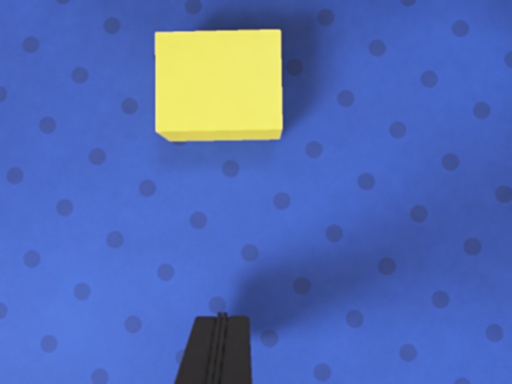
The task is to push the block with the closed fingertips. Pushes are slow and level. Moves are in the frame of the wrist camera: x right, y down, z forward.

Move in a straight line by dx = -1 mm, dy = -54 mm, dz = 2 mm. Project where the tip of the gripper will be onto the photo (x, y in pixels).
[221, 122]

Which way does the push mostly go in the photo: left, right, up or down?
up

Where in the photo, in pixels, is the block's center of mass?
[221, 89]

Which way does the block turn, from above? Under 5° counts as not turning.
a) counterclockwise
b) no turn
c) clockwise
b
